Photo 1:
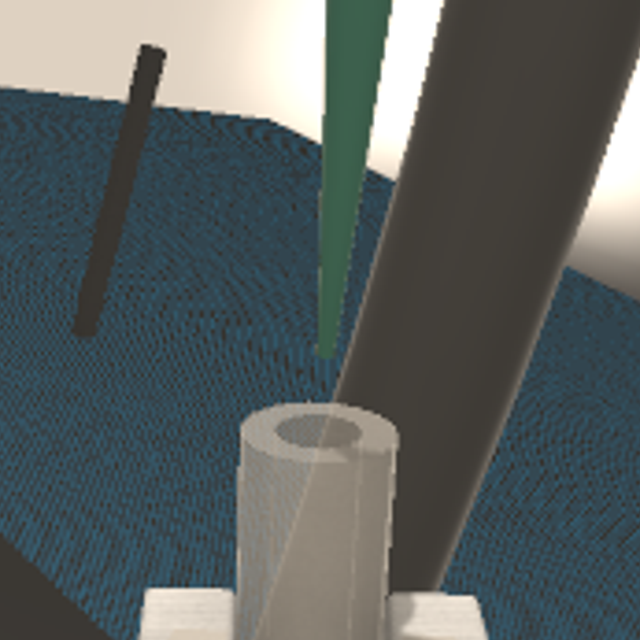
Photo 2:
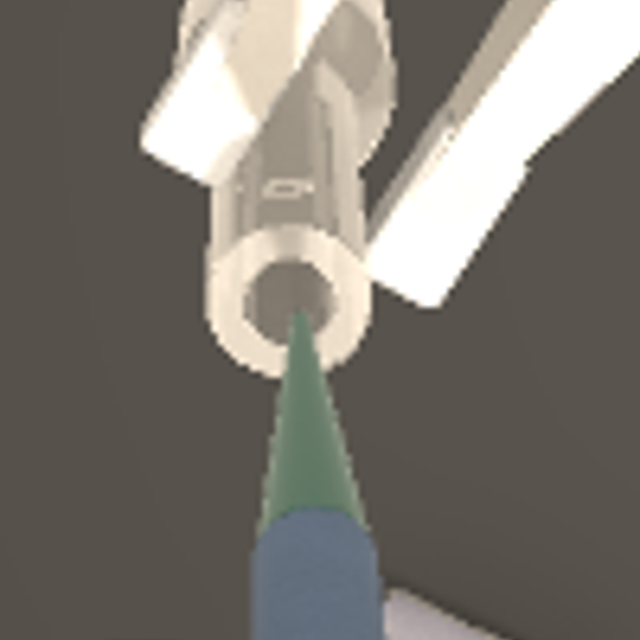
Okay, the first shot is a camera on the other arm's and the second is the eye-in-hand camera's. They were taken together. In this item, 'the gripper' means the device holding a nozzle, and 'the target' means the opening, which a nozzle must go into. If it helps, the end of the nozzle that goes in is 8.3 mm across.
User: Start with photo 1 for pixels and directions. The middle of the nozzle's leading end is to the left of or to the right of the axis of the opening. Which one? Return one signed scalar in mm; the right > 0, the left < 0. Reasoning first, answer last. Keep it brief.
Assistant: Leading end at (325, 354), opening at (318, 431)
Gap along the axis ≈ 8.7 mm
Pushed straight in, it lands at (321, 439)
Its miss has a component of 3.2 px to the right
Scale that way ≈ 10.22 px/mm
Offset = 3.2 / 10.22 = 0.3 mm
Answer: 0.3
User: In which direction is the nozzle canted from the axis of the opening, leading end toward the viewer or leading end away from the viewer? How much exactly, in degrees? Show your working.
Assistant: If it were straight, the nozzle would be seen about 71° from end-on
It's seen about 67° from end-on
Its tail end leans 71 - 67 = 4° toward the viewer, so its leading end points away from the viewer
Answer: 4 degrees away
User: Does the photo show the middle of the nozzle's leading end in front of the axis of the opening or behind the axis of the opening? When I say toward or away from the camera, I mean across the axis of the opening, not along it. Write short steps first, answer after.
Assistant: Photo 1: leading end at (325, 354), opening at (318, 431)
Photo 2: leading end at (300, 320), opening at (288, 302)
Let g be the gap along the axis, d the offset away from photo 1's camera, and s the offset to the right in photo 1
s ≈ 0.3 mm
In photo 1 it looks 7.2 mm out along the axis: 0.92 g + 0.38 d = 7.2
In photo 2 it looks 1.0 mm across the axis (right is positive): -0.59 d - 0.81 s = 1.0
Solving: g = 8.7 mm, d = -2.1 mm
Answer: in front
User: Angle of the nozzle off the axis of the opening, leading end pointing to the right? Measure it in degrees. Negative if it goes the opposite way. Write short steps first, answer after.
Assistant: Leading end at (325, 354)
20 mm back along its center line: (345, 144)
If it were straight, that would be at (336, 140)
The difference has a component of 9.4 px to the right
At about 11.4 px/mm, that's 9.4 / 11.4 = 0.8 mm
Its tail end leans asin(0.8 / 20) = 2° that way, so its leading end points to the left
Answer: -2
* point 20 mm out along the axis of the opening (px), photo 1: (328, 231)
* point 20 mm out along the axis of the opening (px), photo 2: (290, 391)
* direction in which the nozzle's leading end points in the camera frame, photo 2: [0.05, -0.39, 0.92]
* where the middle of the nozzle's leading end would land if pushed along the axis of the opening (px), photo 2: (299, 283)
